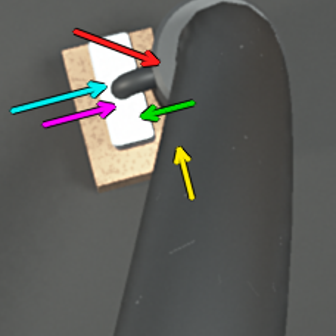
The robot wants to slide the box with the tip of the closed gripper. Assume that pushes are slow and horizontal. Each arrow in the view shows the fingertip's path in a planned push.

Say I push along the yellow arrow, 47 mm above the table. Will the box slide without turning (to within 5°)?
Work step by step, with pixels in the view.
The push goes from [191, 197] to [179, 149].
In the view, it goes mostly up.
The center of mass is at [123, 114].
The push's line passes right of the center of mass.
Pushing up, right of the center of mass, turns it counterclockwise.
Answer: No.
